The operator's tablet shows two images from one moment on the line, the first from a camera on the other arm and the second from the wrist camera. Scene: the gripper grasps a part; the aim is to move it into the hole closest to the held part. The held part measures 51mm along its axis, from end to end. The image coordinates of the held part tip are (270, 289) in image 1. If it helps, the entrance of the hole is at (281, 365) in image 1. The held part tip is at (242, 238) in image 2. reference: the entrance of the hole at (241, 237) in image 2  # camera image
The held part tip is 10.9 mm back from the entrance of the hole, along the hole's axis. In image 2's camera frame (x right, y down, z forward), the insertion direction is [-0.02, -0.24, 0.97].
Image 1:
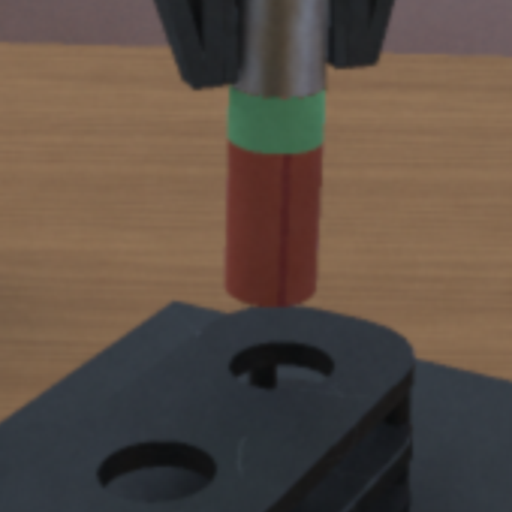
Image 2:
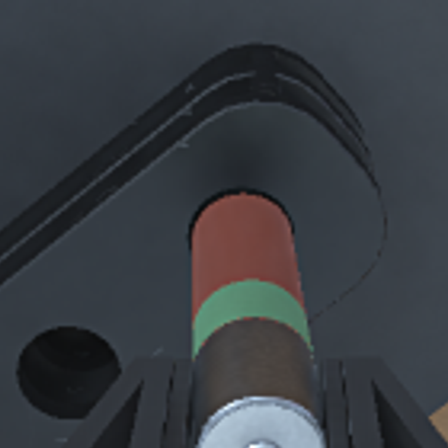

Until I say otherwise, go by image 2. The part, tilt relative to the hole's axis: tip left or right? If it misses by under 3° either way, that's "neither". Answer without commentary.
neither

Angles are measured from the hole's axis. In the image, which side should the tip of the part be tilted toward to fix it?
Right

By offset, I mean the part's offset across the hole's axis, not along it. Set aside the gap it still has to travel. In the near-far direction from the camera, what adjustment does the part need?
Move it farther from the camera.
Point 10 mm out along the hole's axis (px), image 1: (281, 307)
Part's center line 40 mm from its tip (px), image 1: (279, 41)
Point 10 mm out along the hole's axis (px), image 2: (241, 268)
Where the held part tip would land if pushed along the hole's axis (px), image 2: (241, 206)
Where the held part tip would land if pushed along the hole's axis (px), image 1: (270, 351)
